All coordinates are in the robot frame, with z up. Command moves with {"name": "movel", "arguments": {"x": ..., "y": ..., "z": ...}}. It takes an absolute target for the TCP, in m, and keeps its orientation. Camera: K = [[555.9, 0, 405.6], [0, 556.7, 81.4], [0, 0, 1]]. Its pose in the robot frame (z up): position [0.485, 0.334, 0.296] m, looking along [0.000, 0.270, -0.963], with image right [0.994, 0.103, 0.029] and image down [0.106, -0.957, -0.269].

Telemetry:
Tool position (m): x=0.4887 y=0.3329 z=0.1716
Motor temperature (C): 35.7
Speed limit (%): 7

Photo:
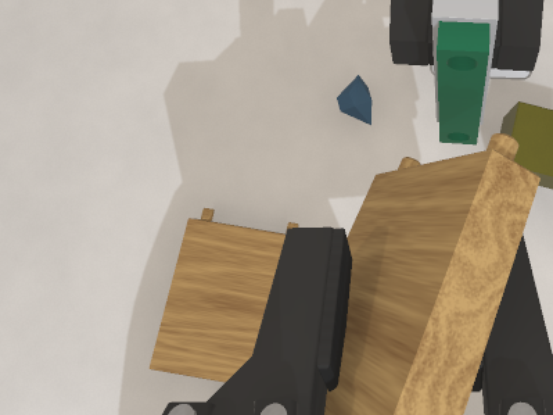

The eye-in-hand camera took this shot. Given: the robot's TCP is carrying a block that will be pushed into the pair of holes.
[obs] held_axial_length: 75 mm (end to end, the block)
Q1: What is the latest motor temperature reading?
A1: 35.7 C
